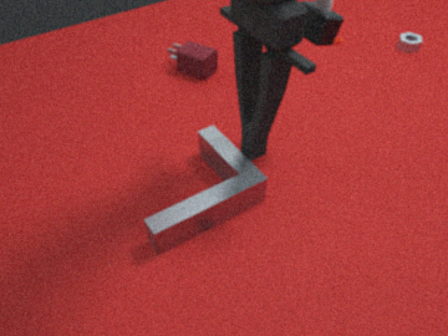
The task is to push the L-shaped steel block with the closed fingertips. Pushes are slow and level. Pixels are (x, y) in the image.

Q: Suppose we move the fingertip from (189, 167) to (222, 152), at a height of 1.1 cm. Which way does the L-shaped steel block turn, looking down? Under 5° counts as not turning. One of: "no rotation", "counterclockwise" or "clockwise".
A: clockwise
